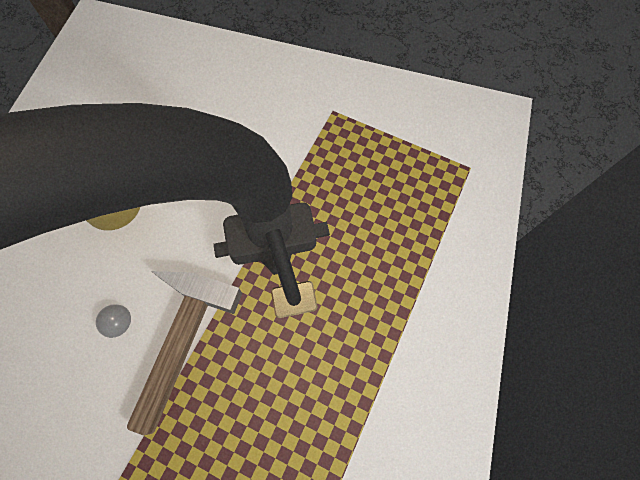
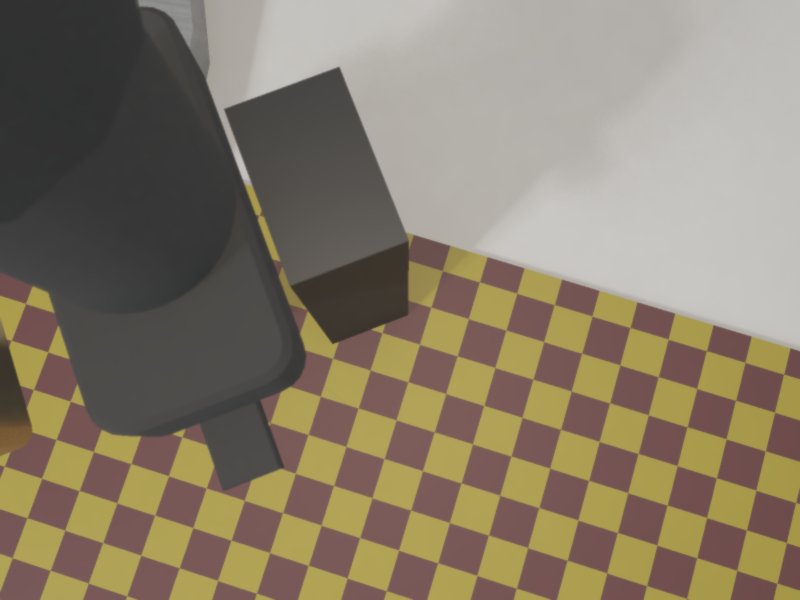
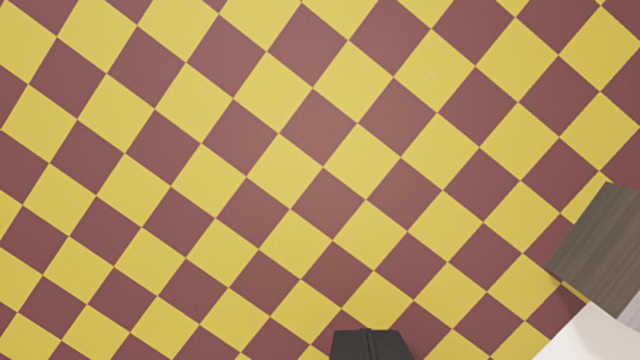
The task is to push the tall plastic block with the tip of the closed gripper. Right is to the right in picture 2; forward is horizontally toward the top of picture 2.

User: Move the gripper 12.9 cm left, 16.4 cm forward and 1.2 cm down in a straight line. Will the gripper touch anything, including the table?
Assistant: Yes
